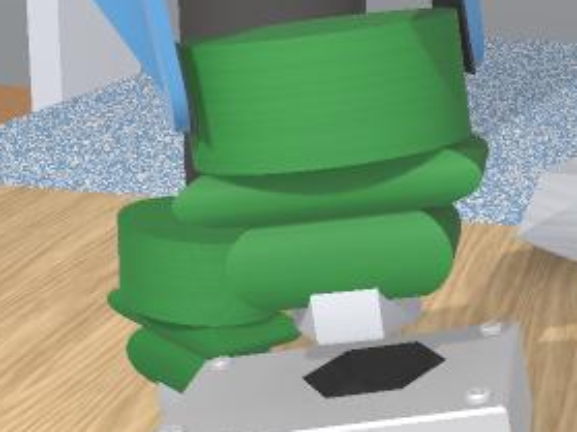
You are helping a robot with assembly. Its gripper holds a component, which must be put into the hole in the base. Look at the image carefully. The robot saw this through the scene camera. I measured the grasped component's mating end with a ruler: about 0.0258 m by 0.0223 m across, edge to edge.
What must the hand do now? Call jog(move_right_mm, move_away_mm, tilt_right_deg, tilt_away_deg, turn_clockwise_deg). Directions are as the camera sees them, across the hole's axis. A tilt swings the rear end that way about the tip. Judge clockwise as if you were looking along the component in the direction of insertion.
jog(1.2, 0.1, -3, -1, 2)

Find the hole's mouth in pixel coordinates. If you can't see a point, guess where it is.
(373, 368)

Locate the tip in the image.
(359, 325)

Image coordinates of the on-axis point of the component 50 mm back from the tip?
(322, 75)

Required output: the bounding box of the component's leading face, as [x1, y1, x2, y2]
[301, 307, 416, 344]

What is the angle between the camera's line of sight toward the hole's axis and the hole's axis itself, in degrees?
70.0 degrees

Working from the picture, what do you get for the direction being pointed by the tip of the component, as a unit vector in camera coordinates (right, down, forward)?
[0.12, 0.97, 0.23]

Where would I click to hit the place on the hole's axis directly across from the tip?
(364, 323)

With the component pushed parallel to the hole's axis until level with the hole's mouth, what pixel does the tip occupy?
(367, 370)
